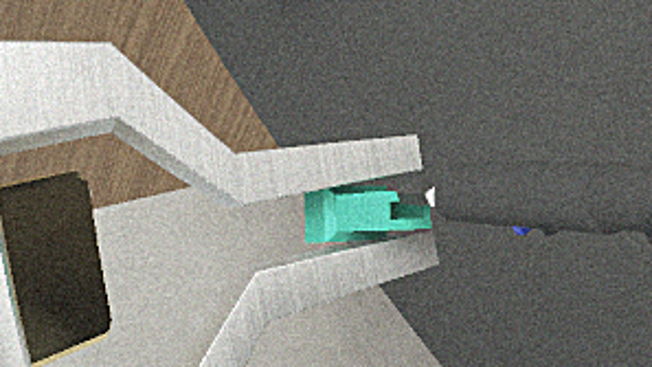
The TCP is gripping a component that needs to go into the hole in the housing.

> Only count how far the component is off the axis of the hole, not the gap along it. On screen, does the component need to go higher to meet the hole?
No
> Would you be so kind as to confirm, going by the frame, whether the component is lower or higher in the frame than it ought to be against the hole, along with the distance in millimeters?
Higher, 3 mm
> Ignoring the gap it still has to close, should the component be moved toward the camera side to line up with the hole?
No
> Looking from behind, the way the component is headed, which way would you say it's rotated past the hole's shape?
Counterclockwise.
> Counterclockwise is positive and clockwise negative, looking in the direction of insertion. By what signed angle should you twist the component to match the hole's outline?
-30°
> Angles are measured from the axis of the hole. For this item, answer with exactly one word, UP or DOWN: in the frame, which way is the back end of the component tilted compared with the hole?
DOWN
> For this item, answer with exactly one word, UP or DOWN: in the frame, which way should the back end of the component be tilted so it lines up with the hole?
UP
